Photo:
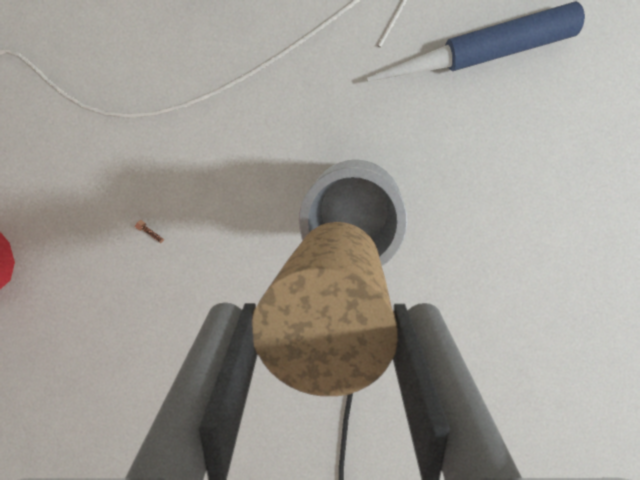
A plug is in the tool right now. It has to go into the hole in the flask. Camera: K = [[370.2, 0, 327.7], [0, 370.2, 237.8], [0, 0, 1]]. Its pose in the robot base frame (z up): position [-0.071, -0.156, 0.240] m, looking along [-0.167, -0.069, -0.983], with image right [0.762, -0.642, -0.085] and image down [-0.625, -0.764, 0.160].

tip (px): (337, 261)
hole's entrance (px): (352, 222)
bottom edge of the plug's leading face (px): (338, 297)
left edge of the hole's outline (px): (308, 221)
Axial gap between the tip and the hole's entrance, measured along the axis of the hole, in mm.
Can't tell exactly when looking along the axis: roughly 3 to 15 mm. A look from the side would help.
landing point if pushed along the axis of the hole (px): (338, 257)
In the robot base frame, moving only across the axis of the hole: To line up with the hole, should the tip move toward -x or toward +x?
+x
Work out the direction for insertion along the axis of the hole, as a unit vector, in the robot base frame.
[0.00, 0.00, -1.00]
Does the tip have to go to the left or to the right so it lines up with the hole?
right
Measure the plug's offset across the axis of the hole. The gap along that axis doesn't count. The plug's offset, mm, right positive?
-4.0 mm
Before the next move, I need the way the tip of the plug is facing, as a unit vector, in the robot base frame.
[0.10, 0.11, -0.99]
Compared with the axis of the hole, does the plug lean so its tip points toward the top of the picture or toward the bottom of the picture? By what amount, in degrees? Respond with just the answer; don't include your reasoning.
up, 9°
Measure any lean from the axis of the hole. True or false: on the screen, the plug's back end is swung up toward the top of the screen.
False
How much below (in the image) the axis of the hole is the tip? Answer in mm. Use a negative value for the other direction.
11.0
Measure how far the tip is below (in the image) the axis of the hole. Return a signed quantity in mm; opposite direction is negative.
11.0
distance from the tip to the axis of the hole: 11.7 mm
